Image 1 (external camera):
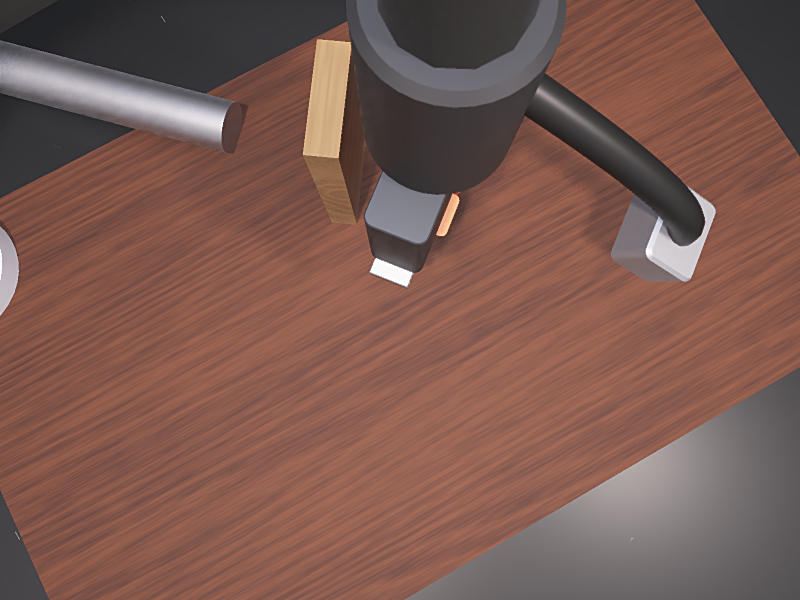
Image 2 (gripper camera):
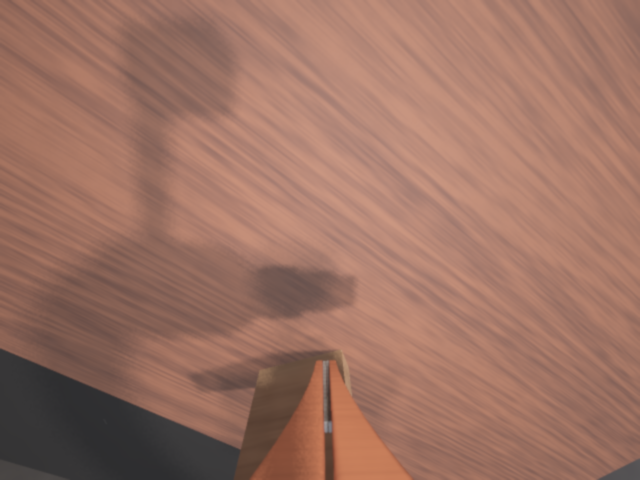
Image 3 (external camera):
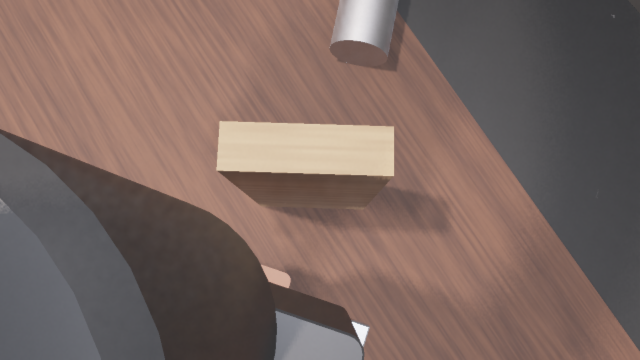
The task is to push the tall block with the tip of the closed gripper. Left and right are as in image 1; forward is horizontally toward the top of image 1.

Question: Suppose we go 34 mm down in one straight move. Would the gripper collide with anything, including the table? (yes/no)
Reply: no
